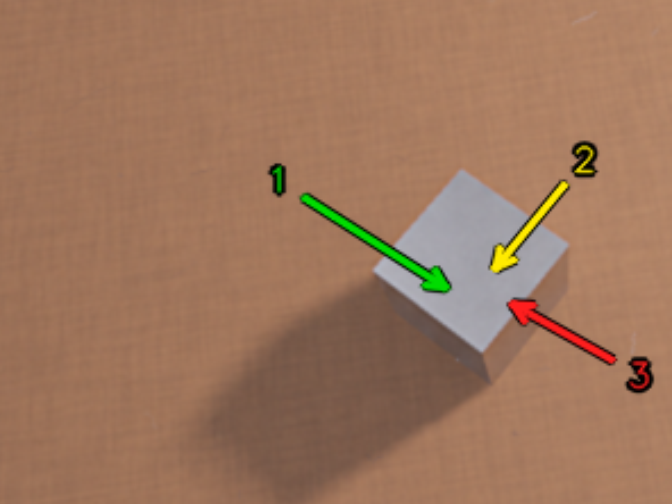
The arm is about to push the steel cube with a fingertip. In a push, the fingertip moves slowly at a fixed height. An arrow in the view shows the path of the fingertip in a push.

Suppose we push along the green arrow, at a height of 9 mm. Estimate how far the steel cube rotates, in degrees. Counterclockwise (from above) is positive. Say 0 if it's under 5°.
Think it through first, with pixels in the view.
The push goes from (304, 197) to (445, 287).
In the view, it goes mostly right.
The center of mass is at (477, 280). Projected to the push's height, it's at (479, 291).
The push's line passes below the center of mass.
Pushing right, below the center of mass, turns it counterclockwise.
Answer: 21
